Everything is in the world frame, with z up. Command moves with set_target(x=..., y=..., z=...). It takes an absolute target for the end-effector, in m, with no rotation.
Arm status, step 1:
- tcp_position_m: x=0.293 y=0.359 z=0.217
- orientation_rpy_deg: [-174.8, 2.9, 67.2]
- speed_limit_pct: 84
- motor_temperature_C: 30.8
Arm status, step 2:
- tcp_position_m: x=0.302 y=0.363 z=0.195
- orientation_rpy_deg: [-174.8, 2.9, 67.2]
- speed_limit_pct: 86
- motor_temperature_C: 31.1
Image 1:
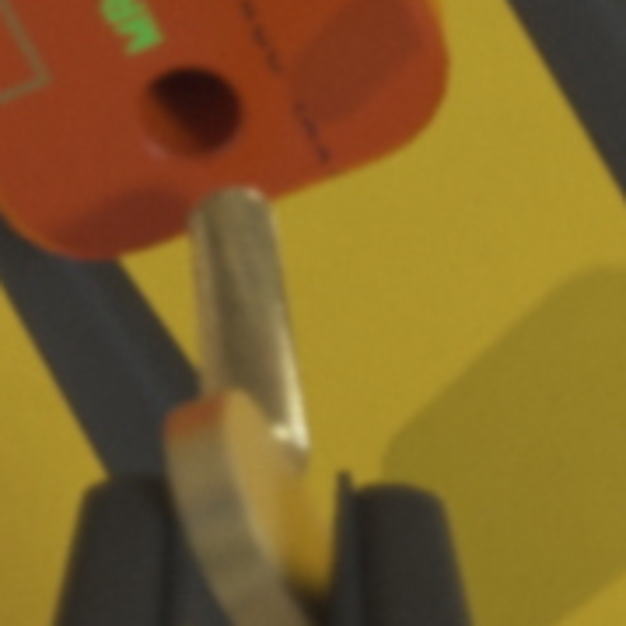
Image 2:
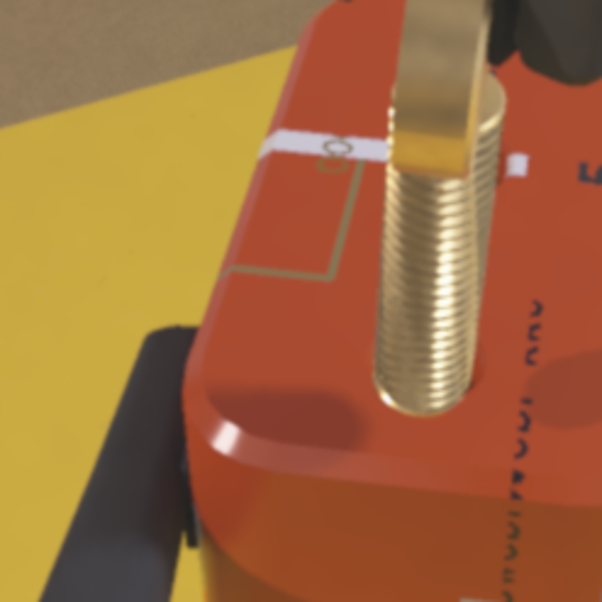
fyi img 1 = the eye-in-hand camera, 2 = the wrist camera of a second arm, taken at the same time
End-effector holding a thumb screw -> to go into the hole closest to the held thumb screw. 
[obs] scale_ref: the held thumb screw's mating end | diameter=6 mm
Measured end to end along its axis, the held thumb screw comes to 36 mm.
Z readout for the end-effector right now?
0.195
